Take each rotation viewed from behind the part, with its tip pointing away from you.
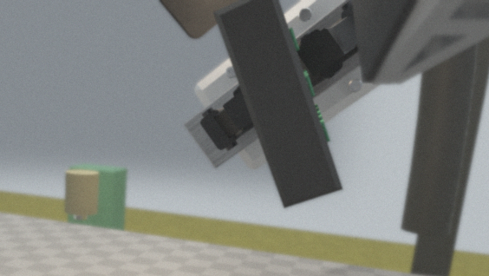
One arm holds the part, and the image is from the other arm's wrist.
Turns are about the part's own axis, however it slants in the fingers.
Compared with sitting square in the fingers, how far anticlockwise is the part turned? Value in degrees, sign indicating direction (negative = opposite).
15

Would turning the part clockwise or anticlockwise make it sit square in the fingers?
clockwise
